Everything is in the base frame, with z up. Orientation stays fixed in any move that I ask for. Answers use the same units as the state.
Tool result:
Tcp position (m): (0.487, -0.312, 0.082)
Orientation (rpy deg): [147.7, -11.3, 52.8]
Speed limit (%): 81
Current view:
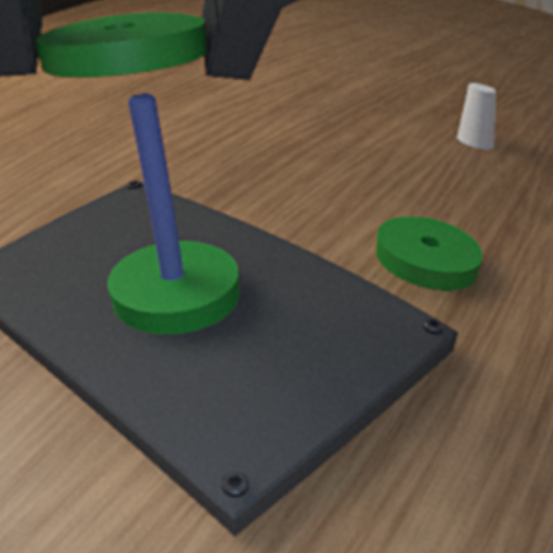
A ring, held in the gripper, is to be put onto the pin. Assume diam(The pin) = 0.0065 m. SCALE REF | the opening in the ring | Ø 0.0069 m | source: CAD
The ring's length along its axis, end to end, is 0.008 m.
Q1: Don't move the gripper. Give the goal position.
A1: (0.487, -0.312, 0.082)
